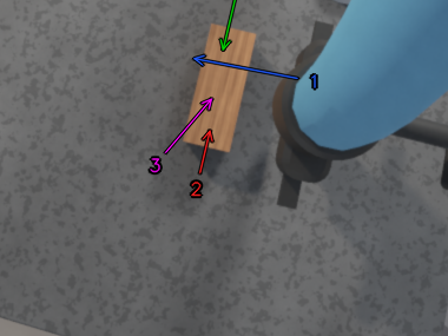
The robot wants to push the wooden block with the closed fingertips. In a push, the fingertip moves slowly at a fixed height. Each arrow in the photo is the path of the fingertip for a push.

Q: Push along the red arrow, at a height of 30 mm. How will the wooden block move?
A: It slides along with almost no turn.
